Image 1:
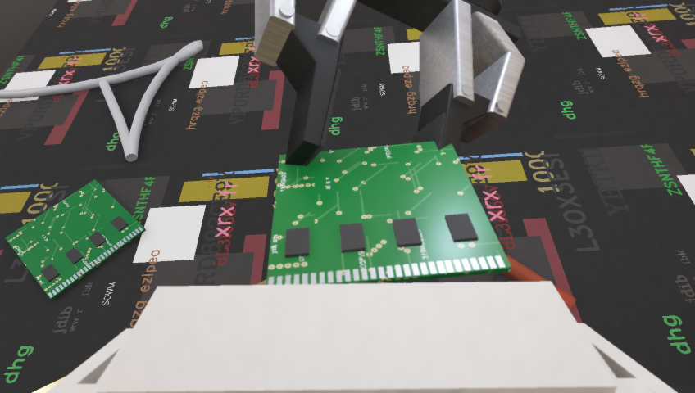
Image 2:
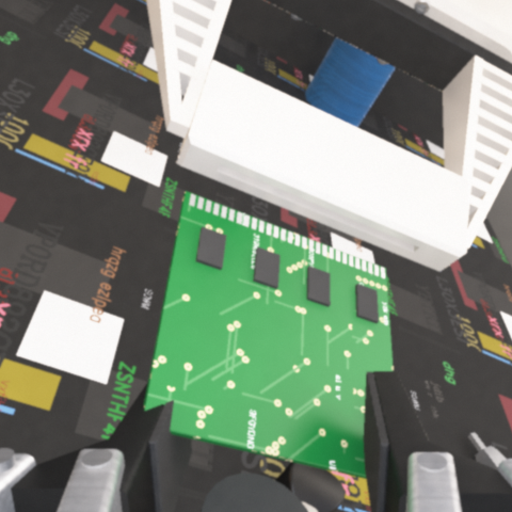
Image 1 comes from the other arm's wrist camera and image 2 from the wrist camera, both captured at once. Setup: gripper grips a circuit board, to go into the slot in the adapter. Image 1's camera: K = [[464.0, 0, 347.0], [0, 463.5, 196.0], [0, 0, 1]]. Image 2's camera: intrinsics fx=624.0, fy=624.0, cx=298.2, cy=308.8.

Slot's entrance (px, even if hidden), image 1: (360, 300)
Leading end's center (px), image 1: (389, 281)
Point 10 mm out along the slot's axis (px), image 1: (359, 272)
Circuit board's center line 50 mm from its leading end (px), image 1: (367, 165)
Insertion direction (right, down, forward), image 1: [0.00, 0.46, -0.89]
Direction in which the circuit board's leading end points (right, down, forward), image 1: [0.06, 0.59, -0.80]
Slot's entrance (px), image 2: (322, 211)
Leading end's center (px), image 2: (291, 233)
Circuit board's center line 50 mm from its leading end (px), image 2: (283, 412)
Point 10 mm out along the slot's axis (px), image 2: (317, 242)
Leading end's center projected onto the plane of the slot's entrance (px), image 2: (296, 205)
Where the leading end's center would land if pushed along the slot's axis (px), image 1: (392, 307)
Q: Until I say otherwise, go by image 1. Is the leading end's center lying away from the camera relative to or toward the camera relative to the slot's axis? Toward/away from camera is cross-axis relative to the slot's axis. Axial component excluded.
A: Away
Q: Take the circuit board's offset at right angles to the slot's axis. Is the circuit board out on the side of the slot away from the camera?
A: Yes
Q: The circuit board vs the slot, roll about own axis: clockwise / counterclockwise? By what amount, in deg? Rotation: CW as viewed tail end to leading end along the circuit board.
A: Clockwise, 3 deg
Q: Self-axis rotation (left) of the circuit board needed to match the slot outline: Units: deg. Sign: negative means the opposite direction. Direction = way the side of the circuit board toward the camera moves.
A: -3
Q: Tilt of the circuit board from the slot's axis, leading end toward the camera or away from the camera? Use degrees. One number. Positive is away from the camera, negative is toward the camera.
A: +9
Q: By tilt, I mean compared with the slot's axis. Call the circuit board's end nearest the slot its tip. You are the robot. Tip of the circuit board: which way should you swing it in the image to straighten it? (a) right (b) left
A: b
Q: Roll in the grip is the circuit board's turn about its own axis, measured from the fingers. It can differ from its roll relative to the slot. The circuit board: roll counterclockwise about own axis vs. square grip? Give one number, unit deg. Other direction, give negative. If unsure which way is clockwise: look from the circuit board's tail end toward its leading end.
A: -29
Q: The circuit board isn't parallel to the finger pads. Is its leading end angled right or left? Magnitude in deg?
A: Left, 1 deg
